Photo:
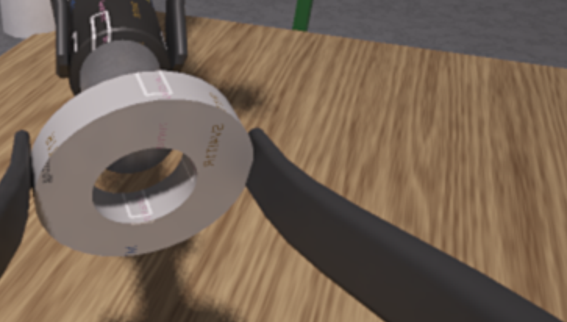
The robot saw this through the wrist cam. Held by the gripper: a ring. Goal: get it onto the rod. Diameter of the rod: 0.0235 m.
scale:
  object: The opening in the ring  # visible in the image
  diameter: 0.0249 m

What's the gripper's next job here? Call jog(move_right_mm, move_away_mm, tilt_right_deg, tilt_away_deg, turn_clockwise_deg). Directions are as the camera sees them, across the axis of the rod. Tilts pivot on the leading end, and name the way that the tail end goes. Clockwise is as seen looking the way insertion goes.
jog(0.0, 0.1, -8, -6, 0)
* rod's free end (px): (130, 138)
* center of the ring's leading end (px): (133, 158)
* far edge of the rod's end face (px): (136, 172)
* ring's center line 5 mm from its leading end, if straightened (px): (136, 171)
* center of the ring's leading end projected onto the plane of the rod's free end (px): (130, 138)
